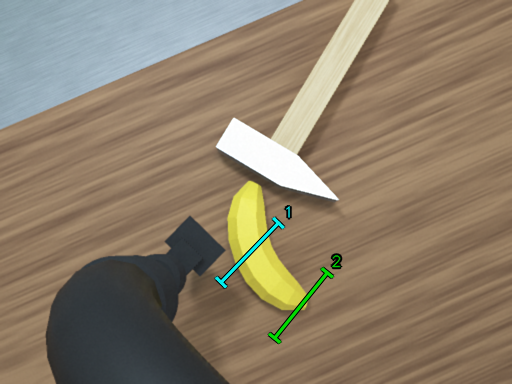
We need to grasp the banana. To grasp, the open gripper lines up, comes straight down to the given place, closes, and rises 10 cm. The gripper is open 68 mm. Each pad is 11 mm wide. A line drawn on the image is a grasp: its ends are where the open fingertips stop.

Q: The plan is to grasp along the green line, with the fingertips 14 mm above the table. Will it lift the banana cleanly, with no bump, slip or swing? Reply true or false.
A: false
